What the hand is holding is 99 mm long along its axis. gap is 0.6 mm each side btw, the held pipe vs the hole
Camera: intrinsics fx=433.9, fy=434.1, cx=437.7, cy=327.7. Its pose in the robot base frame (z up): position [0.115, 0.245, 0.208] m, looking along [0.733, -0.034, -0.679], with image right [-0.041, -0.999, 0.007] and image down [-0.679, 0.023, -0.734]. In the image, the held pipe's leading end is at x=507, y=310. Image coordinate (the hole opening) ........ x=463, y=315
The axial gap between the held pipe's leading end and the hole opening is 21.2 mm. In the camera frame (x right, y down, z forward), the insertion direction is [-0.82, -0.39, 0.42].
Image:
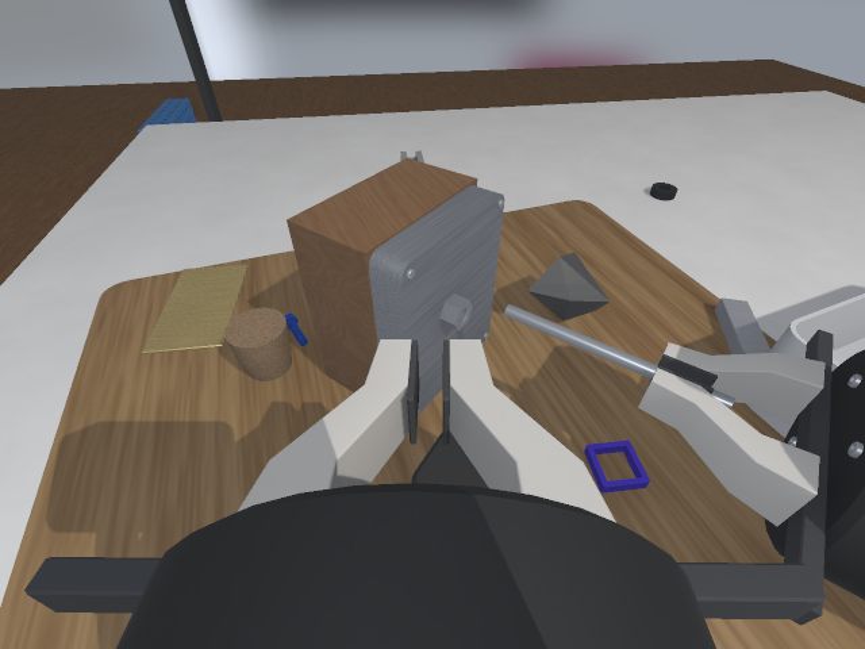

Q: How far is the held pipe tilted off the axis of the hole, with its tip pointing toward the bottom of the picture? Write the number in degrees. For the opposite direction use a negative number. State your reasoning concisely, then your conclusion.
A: Tip at x=507, y=310
50 mm back along its center line: x=608, y=353
If it were straight, that would be at x=608, y=353
The difference has a component of 0.0 px toward the top of the picture
At about 2.3 px/mm, that's 0.0 / 2.3 = 0.0 mm
Its tail end leans asin(0.0 / 50) = 0° that way
Answer: 0
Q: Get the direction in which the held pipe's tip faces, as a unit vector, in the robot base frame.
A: [0.61, 0.80, 0.00]
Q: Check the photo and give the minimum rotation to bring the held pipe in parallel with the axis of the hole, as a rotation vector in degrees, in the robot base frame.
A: [0, 0, 0]
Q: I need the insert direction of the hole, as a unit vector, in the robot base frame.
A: [0.61, 0.80, 0.00]
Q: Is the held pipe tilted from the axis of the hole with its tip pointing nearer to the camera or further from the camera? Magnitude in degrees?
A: 0 deg
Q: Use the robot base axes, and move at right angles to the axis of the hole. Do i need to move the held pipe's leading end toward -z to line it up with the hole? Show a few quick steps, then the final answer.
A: Move toward the bottom of the picture ≈ 11.3 mm, along [-0.55, 0.42, -0.72]
Move further from the camera ≈ 3.8 mm, along [0.58, -0.44, -0.69]
z: 11.3 × -0.72 + 3.8 × -0.69 = -10.8 mm
Answer: Yes
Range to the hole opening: 22.4 cm
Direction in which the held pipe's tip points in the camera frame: [-0.82, -0.39, 0.42]
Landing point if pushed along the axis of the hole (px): x=470, y=294
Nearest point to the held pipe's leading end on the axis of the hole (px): x=499, y=332
